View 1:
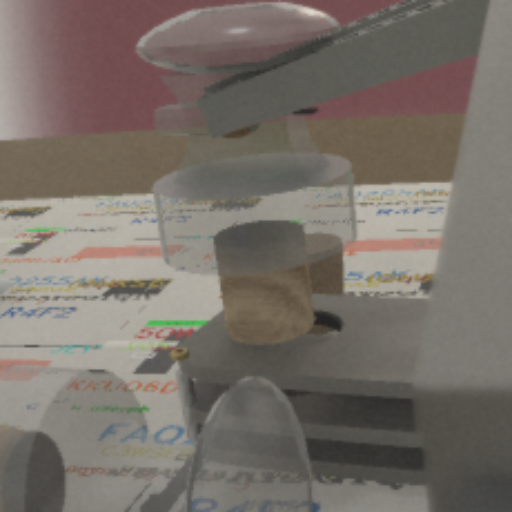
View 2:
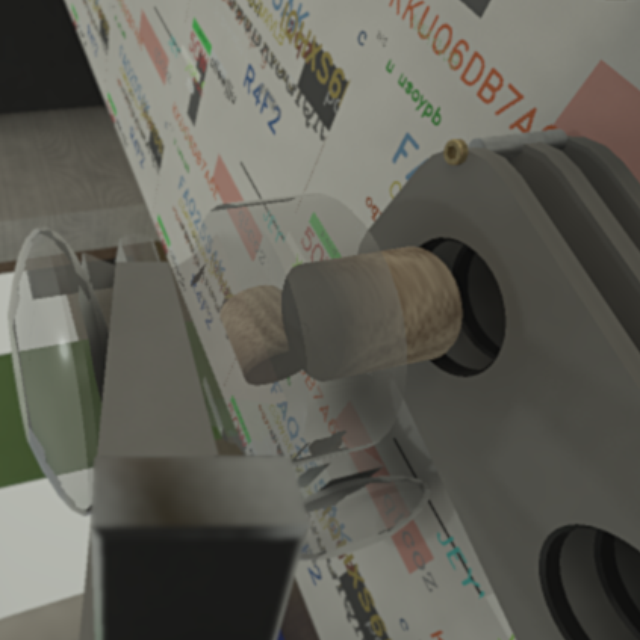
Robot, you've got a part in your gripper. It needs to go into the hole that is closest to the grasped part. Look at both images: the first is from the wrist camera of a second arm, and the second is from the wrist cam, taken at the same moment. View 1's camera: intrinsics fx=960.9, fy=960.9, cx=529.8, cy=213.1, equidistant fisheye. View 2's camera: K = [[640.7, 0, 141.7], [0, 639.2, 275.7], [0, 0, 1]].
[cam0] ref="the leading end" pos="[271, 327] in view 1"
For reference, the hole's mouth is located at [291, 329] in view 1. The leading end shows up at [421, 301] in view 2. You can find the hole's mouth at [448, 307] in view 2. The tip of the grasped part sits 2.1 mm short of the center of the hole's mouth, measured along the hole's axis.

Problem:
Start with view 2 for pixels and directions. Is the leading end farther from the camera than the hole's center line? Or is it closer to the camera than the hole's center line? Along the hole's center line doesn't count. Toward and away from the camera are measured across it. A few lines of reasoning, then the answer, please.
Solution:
View 2: leading end at [421, 301], hole at [448, 307]
View 1: leading end at [271, 327], hole at [291, 329]
Let g be the gap along the axis, d the offset away from view 2's camera, and s the offset downward in view 2
s ≈ -2.3 mm
In view 2 it looks 5.4 mm out along the axis: 0.77 g + 0.64 d + 0.01 s = 5.4
In view 1 it looks 1.2 mm out along the axis: 0.93 g - 0.24 d - 0.27 s = 1.2
Solving: g = 2.1 mm, d = 5.9 mm
=> farther
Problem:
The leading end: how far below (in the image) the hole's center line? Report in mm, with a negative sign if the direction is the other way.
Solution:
-2.3
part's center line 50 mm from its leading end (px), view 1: [250, 165]
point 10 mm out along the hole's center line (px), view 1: [287, 298]
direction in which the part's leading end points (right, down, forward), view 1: [0.04, 0.96, 0.27]
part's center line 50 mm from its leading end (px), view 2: [227, 337]
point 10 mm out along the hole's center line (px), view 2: [411, 314]
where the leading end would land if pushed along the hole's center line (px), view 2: [429, 300]
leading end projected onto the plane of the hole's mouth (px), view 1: [272, 334]
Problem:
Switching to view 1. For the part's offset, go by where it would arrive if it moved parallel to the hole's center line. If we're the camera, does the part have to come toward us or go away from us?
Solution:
away from us
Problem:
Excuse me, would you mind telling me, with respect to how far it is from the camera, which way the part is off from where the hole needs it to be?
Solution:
Too near the camera
